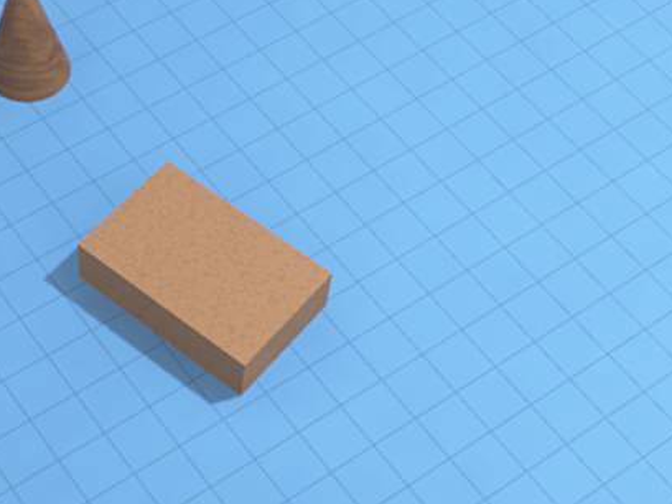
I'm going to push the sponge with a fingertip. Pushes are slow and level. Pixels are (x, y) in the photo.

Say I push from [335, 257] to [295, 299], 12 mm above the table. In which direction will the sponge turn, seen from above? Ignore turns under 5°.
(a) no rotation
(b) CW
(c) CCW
b
